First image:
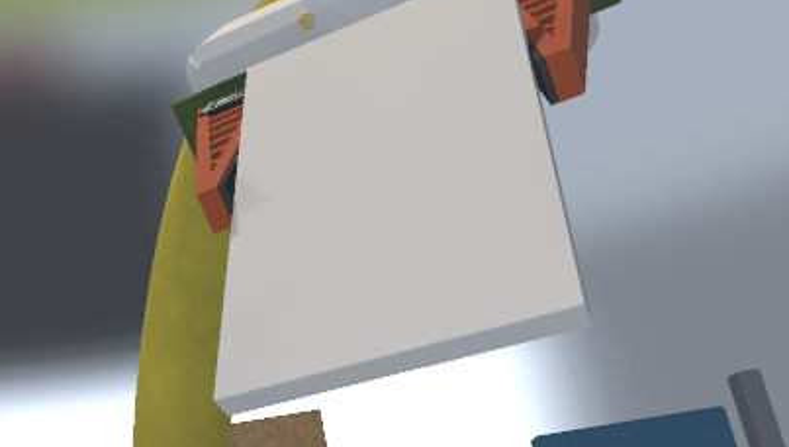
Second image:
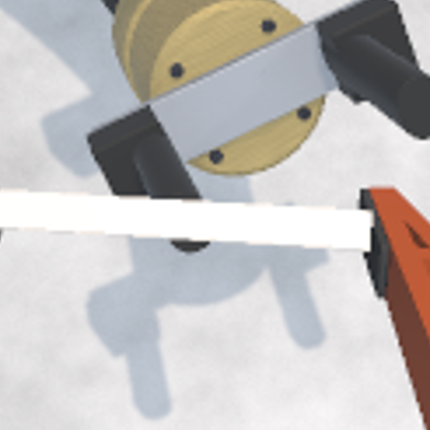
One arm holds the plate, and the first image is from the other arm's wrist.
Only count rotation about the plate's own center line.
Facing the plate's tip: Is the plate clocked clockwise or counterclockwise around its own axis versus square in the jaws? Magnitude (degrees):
3 deg counterclockwise

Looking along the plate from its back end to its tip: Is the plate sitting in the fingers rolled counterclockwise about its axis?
no

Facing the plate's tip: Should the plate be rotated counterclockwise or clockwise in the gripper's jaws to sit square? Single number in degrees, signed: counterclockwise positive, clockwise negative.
-3

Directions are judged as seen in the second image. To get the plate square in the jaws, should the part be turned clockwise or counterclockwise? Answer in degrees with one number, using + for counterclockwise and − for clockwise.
+3
